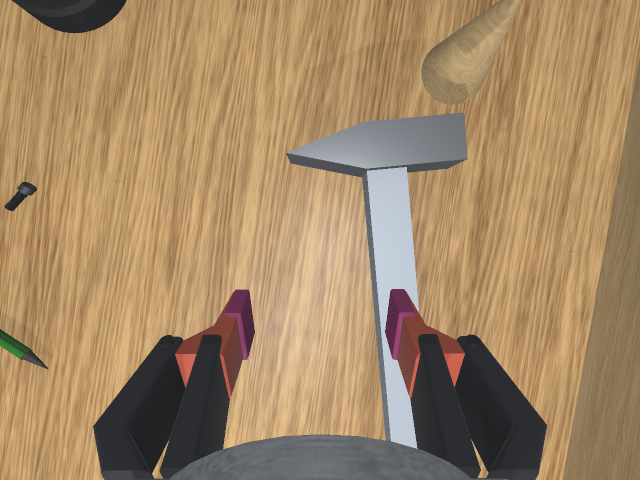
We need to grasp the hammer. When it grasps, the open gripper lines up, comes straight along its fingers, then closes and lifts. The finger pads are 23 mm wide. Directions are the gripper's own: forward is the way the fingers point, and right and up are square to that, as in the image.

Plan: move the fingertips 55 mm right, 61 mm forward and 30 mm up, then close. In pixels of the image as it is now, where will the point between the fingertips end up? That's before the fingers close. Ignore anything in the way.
(410, 206)

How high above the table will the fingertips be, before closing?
50 mm

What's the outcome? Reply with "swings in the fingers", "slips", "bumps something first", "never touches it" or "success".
never touches it
